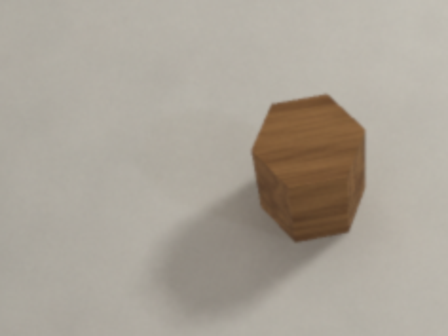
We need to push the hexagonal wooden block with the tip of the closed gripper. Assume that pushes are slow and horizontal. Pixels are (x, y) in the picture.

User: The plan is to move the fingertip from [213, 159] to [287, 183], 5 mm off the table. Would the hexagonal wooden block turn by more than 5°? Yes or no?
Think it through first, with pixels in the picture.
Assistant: In the picture, it goes mostly right.
The center of mass is at [311, 169]. Projected to the push's height, it's at [312, 190].
The push's line passes through the center of mass.
Pushing right, through the center of mass, slides it with almost no turn.
Answer: No
